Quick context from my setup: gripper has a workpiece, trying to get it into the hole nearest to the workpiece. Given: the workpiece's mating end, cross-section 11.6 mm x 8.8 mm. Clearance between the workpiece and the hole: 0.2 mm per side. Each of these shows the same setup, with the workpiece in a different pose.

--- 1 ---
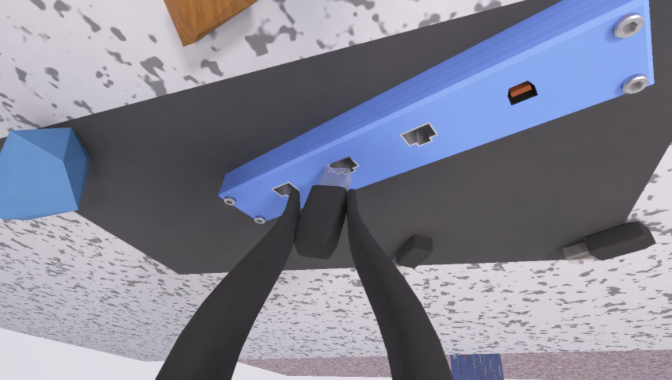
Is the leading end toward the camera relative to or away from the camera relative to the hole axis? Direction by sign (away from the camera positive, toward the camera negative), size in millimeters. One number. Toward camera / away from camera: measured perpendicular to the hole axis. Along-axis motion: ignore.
1
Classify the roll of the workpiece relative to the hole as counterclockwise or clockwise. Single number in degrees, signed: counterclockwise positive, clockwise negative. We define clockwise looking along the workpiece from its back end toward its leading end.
-27.3
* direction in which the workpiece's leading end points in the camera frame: [0.24, -0.70, 0.67]

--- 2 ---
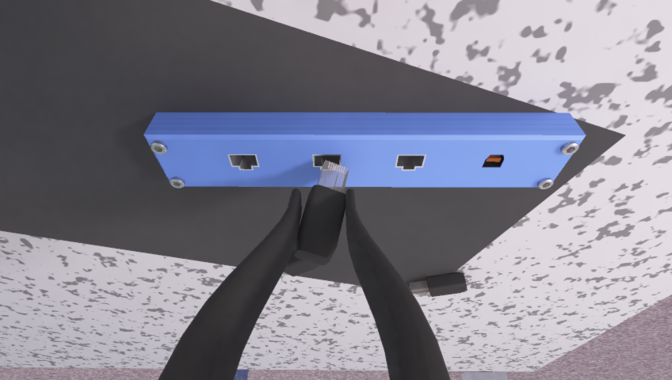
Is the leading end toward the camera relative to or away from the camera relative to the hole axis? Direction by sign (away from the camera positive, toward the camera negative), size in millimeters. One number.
0
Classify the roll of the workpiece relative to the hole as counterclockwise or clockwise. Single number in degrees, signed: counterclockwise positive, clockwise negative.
-18.2
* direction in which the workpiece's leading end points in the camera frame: [0.21, -0.84, 0.49]

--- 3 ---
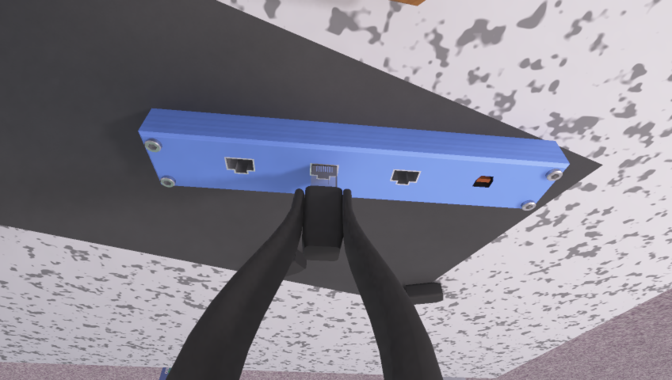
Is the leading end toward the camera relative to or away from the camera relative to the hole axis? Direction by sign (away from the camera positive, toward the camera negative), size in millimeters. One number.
0
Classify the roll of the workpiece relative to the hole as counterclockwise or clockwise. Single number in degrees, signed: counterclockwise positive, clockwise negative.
0.0
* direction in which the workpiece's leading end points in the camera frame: [0.00, -0.76, 0.65]

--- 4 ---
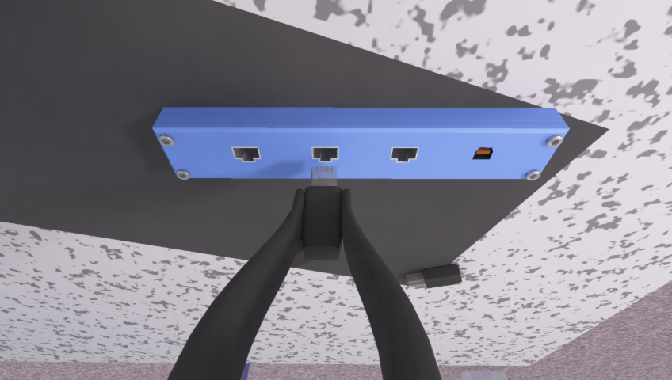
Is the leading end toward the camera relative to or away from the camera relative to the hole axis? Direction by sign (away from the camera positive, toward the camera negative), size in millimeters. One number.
0
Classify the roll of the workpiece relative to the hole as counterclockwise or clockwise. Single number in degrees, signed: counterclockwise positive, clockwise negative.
0.0
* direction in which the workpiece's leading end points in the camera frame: [0.01, -0.76, 0.66]

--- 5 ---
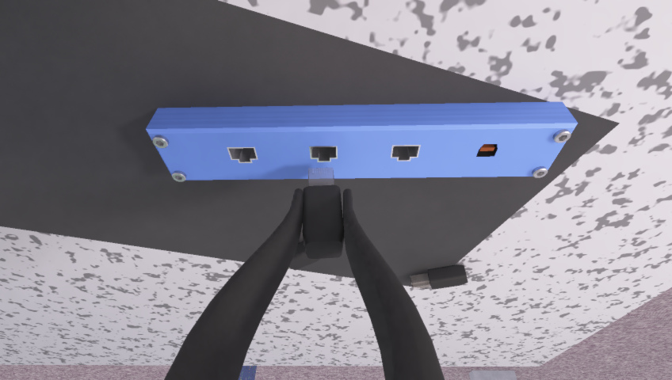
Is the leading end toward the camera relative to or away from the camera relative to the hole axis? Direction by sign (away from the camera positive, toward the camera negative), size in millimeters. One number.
5
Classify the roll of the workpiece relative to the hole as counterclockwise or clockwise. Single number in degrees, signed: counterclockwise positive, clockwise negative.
-1.1
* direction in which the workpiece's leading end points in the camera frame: [-0.06, -0.70, 0.71]

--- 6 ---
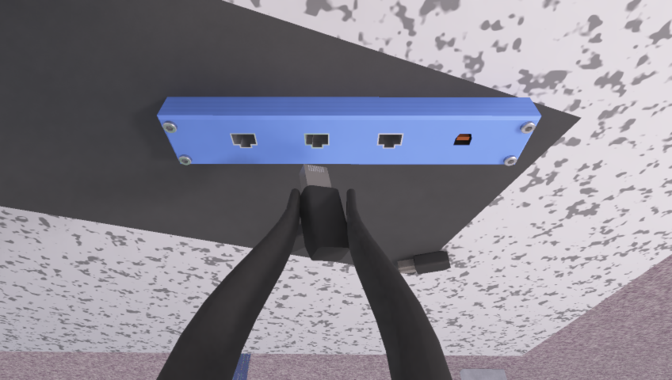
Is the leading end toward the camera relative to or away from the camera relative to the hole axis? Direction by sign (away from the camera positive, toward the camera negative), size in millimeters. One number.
-5
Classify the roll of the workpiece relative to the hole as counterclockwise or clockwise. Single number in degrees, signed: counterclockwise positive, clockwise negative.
-23.7
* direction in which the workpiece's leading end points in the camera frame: [-0.19, -0.77, 0.60]

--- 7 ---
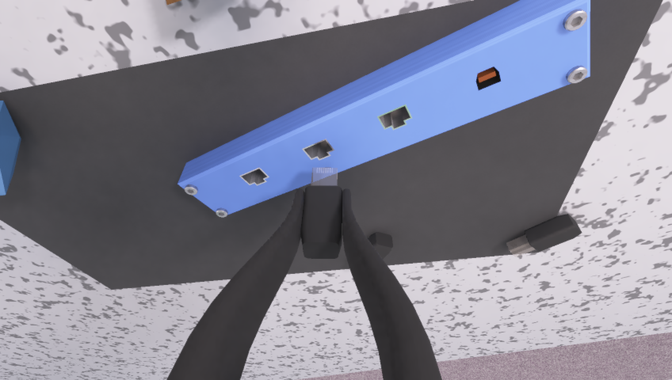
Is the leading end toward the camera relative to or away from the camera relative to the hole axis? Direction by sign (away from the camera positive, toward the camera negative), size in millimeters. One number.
6
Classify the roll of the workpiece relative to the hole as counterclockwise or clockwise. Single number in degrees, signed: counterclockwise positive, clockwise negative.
-29.1
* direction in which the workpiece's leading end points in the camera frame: [0.01, -0.71, 0.71]

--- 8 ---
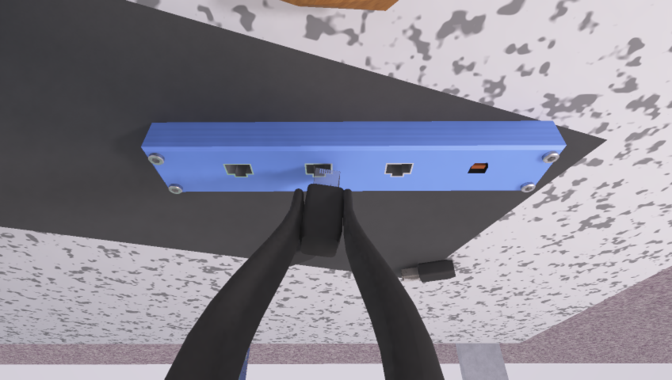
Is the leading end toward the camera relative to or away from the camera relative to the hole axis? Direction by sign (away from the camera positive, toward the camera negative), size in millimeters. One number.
-1
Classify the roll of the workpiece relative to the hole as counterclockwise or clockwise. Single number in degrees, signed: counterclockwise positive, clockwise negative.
-7.8
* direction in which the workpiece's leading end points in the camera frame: [0.05, -0.65, 0.76]
